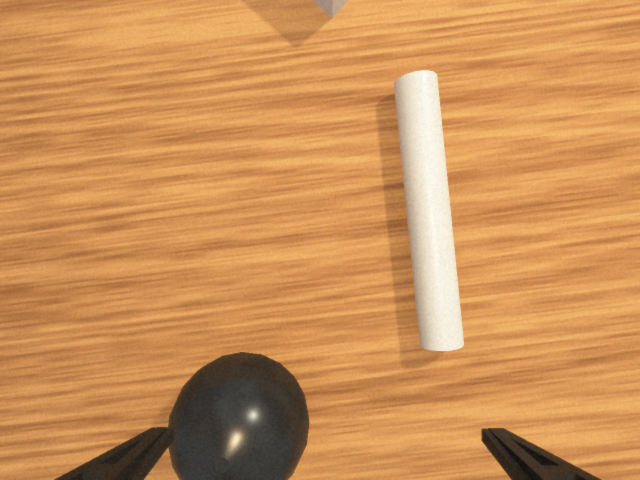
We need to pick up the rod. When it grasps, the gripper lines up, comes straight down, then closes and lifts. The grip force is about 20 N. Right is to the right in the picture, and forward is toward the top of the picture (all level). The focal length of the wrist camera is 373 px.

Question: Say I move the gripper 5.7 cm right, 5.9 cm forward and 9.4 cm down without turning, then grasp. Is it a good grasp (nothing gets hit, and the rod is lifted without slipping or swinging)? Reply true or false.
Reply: true

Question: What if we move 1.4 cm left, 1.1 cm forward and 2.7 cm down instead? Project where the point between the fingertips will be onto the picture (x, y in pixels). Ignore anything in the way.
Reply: (289, 368)

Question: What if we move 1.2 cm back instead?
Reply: (326, 472)

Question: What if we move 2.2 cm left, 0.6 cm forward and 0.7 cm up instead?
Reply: (251, 425)

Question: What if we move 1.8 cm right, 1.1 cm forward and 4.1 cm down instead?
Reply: (368, 359)
